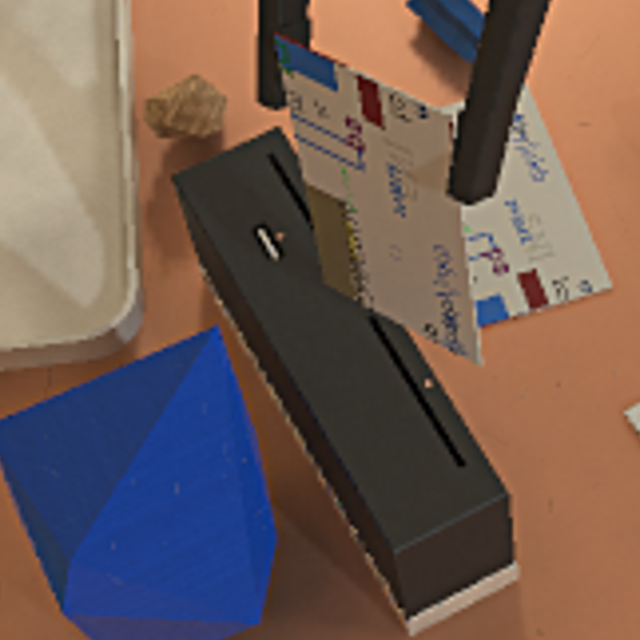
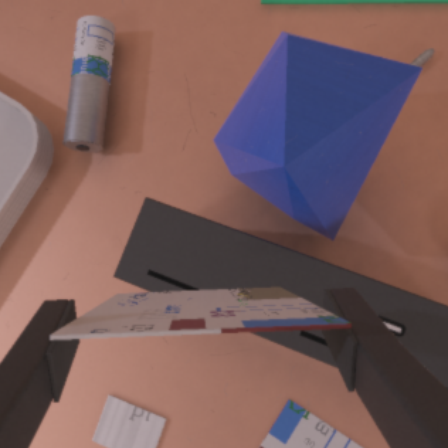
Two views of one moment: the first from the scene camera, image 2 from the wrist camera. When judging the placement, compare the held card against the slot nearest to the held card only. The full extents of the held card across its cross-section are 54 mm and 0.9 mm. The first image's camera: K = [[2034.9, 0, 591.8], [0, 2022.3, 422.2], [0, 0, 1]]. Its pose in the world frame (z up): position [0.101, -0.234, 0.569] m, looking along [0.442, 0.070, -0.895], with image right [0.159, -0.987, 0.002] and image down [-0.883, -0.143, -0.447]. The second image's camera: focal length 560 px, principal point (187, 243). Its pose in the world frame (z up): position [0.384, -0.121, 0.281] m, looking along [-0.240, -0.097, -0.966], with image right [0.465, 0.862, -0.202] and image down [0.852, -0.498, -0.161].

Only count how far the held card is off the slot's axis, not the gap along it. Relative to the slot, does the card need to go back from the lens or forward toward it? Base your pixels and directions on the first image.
Forward toward the lens, 1.8 mm.
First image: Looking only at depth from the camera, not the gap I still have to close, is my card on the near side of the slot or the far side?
It's on the far side.
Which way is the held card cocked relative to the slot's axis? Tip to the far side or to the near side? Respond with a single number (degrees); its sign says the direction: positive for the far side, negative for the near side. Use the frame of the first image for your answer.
-14
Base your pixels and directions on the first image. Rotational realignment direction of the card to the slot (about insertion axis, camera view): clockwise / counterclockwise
clockwise
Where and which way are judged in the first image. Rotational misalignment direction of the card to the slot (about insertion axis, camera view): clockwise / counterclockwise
counterclockwise
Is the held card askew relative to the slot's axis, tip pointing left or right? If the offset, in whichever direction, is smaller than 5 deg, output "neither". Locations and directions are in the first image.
neither
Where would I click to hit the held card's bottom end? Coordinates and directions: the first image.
(402, 324)
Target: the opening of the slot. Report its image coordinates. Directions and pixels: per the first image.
(415, 390)
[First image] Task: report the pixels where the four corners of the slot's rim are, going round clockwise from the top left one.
(366, 318), (373, 315), (466, 464), (459, 468)
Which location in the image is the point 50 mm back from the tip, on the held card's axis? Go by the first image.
(379, 186)
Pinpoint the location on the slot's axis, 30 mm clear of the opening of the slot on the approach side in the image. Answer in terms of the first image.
(407, 338)
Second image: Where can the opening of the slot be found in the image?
(210, 296)
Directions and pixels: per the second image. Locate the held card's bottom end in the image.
(198, 291)
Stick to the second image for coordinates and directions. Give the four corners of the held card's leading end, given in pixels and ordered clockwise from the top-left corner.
(121, 293), (275, 287), (275, 289), (121, 296)
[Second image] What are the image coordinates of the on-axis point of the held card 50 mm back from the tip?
(199, 308)
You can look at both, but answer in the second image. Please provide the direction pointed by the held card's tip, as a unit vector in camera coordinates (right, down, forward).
[0.02, 0.00, 1.00]
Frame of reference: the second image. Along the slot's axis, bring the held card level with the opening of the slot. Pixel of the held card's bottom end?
(214, 298)
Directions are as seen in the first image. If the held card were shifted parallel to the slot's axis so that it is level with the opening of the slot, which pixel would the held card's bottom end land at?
(412, 384)
